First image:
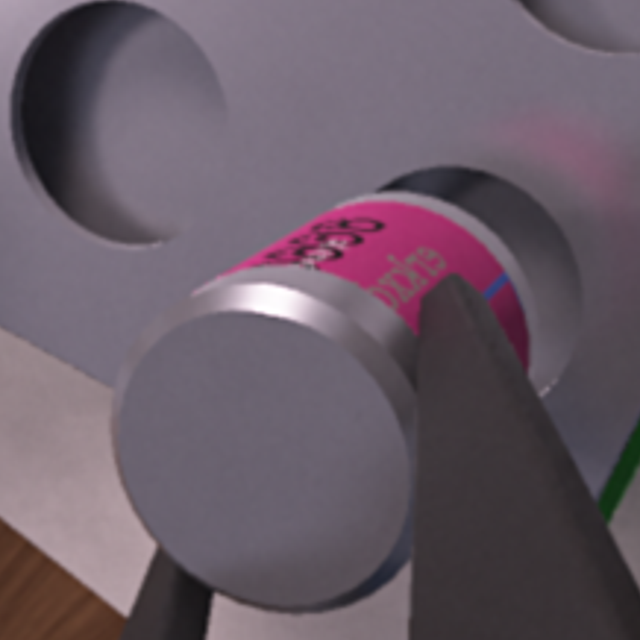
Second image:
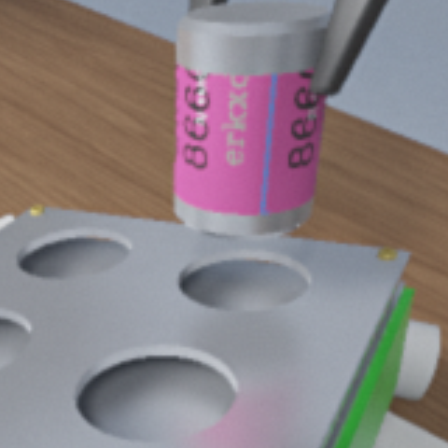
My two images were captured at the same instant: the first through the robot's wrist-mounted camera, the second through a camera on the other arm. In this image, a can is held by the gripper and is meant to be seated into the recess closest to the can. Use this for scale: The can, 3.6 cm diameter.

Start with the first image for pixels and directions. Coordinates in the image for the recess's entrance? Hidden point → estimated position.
x=453, y=297
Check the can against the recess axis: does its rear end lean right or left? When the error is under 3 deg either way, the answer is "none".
none
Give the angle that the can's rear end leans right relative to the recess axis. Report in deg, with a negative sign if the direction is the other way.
+1
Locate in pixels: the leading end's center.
x=408, y=324
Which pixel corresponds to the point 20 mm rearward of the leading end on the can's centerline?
x=355, y=372
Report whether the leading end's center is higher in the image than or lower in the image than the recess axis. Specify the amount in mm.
Higher, 0.6 mm
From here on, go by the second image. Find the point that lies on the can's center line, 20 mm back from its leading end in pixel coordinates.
x=247, y=139
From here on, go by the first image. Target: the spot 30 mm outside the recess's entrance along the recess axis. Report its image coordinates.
x=382, y=350
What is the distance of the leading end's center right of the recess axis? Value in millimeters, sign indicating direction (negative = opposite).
-0.4
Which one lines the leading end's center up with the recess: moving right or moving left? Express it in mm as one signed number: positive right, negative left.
+0.4
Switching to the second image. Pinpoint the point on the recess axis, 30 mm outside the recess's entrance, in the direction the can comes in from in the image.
x=245, y=175
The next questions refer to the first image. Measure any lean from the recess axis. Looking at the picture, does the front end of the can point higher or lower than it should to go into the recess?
higher
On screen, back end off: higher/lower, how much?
Lower, 3°
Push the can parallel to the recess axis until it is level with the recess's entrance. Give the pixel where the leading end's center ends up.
x=451, y=292
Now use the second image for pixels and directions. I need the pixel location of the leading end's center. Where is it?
x=242, y=215
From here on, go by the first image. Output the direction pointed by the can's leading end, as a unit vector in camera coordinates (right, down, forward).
[0.33, -0.29, 0.90]
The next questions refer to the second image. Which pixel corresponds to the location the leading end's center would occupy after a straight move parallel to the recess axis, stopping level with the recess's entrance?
x=240, y=279
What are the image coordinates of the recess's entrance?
x=243, y=278
